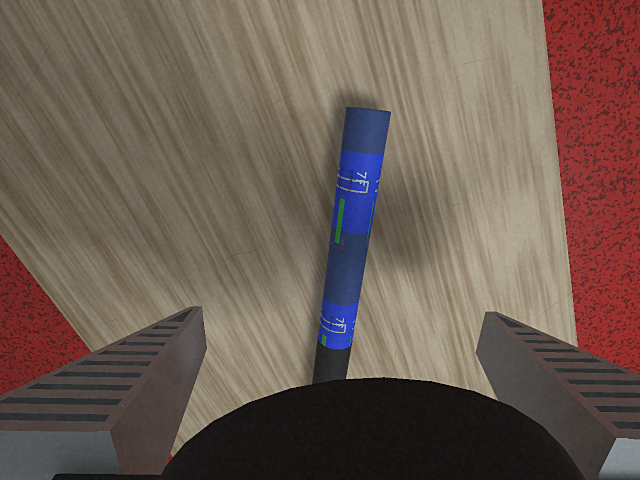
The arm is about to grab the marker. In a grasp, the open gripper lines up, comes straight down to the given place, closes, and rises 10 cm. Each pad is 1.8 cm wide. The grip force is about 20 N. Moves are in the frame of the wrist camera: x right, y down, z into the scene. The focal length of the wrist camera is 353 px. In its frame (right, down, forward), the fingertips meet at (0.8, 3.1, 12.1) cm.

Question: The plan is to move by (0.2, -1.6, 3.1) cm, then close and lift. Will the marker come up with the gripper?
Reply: Yes.

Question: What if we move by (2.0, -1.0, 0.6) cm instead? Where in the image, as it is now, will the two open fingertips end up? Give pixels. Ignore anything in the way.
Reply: (266, 295) and (529, 300)

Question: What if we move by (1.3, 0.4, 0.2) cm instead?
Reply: (244, 338) and (516, 342)

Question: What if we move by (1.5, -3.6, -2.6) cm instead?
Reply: (229, 217) and (578, 224)

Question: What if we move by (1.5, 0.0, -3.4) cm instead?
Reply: (220, 362) and (601, 368)

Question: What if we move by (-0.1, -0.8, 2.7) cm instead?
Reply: (222, 292) and (448, 296)
